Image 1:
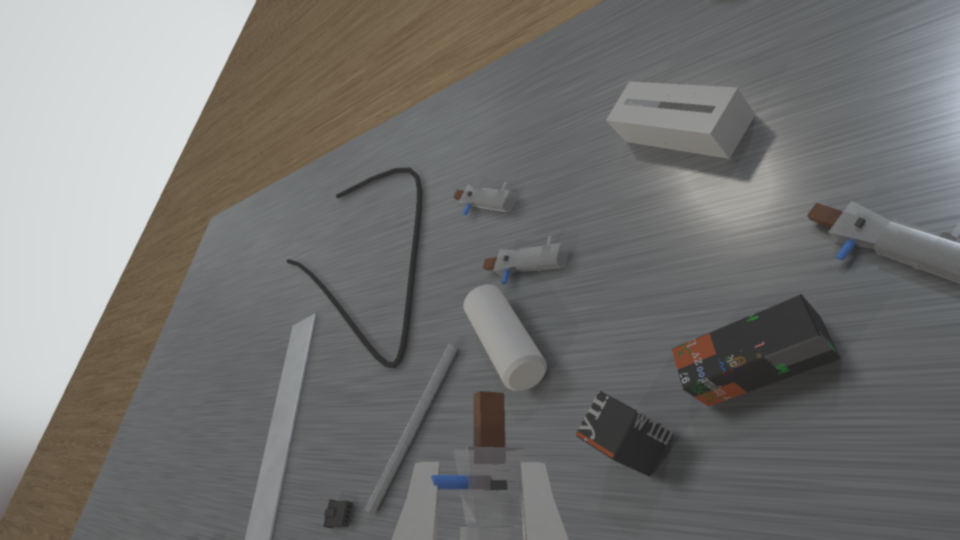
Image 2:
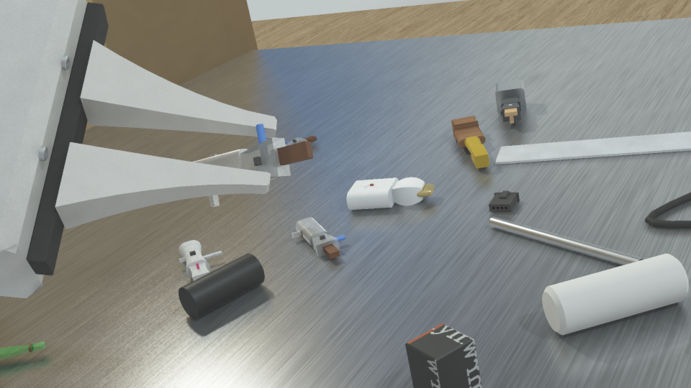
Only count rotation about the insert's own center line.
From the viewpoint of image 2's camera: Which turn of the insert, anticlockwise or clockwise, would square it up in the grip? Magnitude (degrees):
Clockwise, 25°
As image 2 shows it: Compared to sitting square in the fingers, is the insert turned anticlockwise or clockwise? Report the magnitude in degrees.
Anticlockwise, 25°
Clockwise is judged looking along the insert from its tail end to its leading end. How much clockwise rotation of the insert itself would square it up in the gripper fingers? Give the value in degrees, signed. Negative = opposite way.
-25
